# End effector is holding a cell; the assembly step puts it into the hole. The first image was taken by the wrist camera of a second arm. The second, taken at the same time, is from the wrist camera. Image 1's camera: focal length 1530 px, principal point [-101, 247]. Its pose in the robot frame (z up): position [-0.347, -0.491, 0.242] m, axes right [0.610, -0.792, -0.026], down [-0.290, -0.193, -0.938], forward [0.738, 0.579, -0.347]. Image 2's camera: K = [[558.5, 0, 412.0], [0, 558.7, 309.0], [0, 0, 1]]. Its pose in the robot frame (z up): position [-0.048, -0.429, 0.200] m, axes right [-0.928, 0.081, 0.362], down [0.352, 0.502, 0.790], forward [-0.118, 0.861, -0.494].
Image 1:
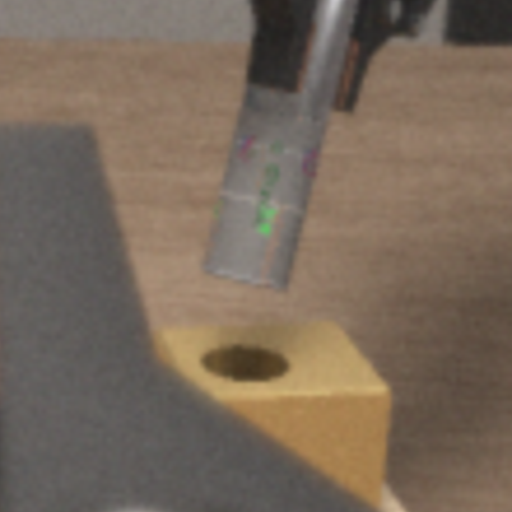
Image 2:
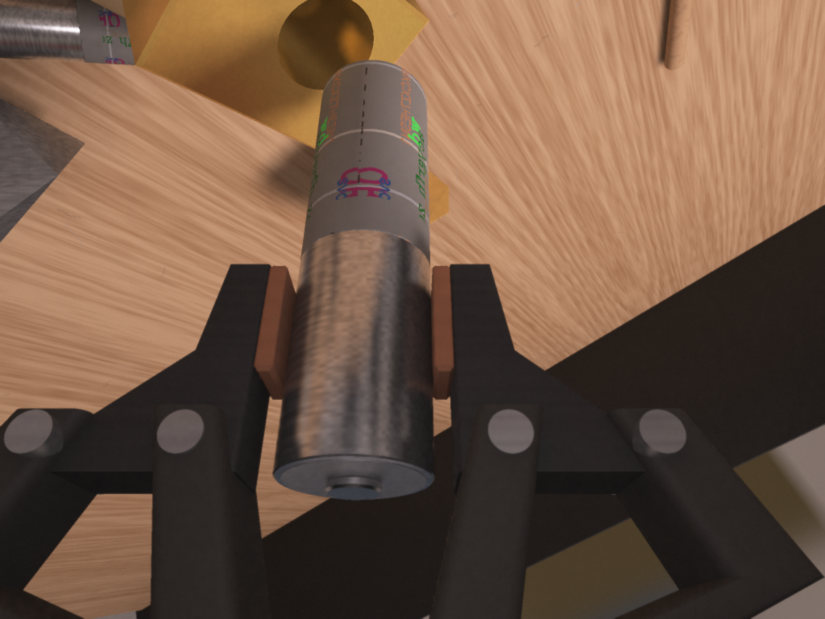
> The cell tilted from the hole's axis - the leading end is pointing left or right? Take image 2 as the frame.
Right
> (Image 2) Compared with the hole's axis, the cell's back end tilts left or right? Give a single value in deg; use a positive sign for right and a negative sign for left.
-20
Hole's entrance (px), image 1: [245, 363]
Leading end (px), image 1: [243, 281]
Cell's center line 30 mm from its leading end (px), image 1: [277, 142]
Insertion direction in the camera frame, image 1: [0.03, 0.94, 0.35]
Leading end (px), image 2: [374, 105]
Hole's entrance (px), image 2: [326, 45]
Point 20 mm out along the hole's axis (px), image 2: [359, 109]
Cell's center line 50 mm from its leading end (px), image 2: [360, 363]
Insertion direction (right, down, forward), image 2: [-0.36, -0.79, 0.49]
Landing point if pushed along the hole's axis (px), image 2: [340, 42]
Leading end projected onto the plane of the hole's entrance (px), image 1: [238, 367]
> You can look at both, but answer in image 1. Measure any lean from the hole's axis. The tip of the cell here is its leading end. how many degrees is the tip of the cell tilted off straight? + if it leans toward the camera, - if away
+19°
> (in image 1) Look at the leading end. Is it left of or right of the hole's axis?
Left
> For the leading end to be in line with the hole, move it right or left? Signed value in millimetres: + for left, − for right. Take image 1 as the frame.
-1.3
